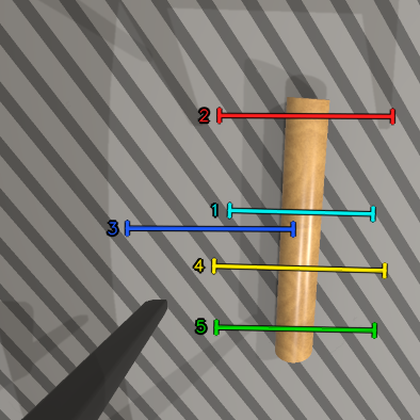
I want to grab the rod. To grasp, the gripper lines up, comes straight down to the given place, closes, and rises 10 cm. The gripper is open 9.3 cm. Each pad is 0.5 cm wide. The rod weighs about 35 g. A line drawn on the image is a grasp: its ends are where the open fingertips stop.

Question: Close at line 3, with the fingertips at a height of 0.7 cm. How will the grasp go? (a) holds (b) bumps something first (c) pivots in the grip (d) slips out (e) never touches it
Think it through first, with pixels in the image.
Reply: Open fingertips: (127, 228) and (293, 229)
Way in: a finger hits the rod at (299, 243).
Answer: b
